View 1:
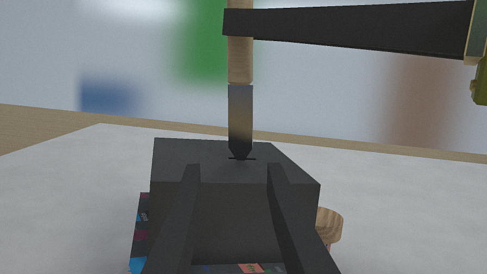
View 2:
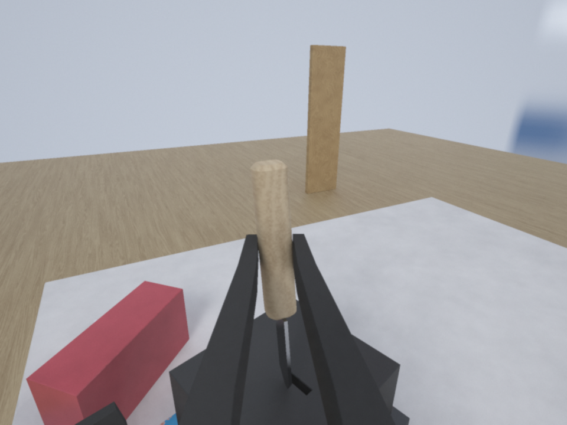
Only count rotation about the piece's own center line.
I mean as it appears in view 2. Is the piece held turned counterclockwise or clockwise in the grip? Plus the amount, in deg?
17° counterclockwise
